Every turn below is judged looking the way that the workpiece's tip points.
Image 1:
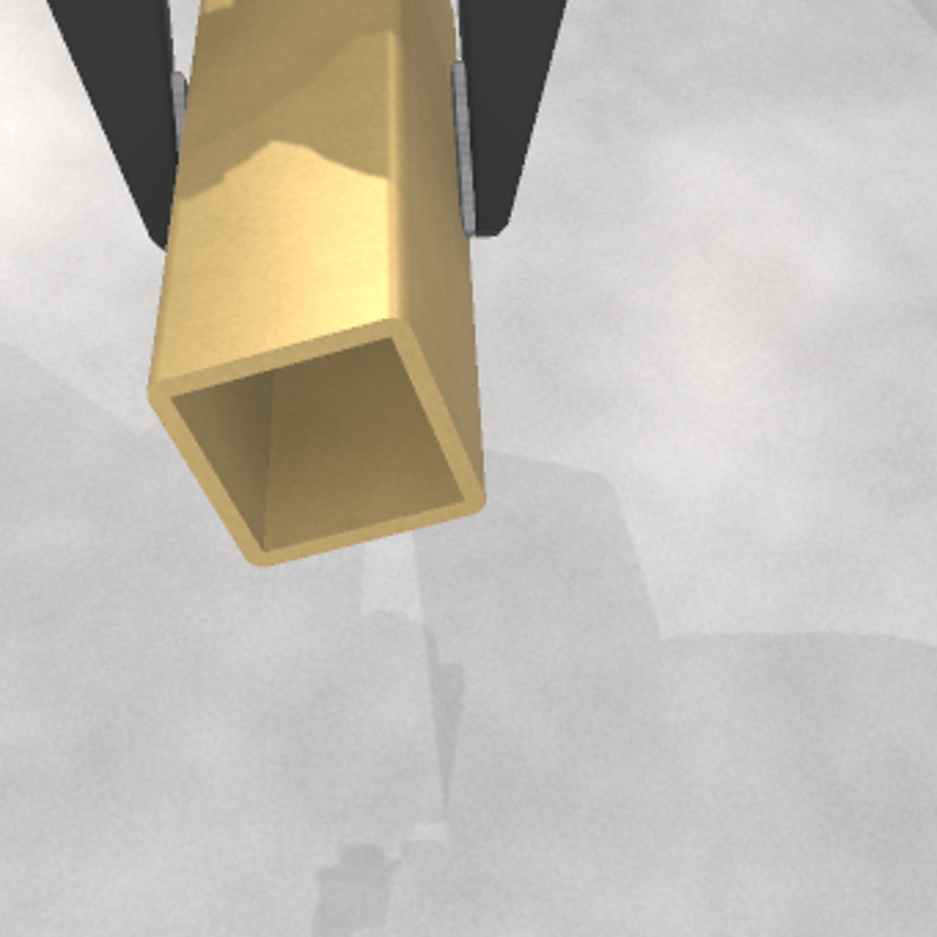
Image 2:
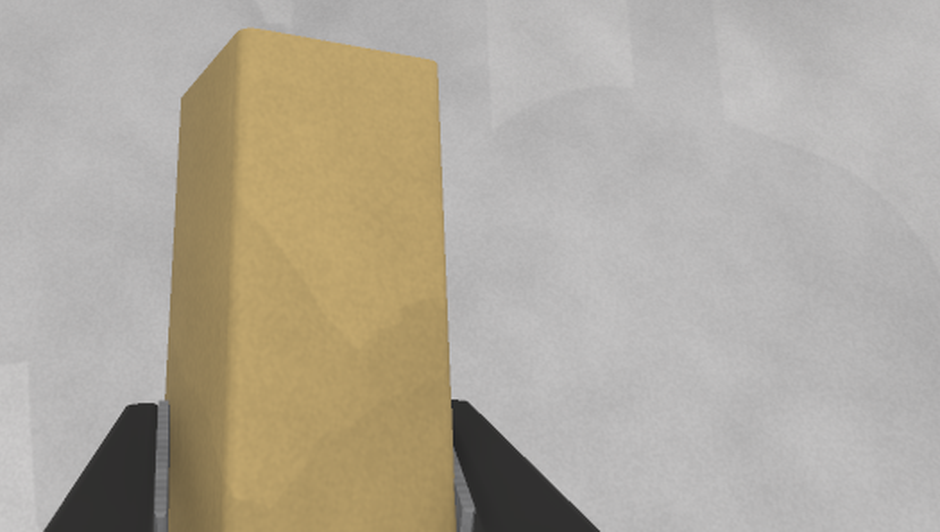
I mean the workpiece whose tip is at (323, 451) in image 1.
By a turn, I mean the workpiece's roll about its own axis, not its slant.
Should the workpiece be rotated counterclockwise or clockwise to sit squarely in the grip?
Counterclockwise
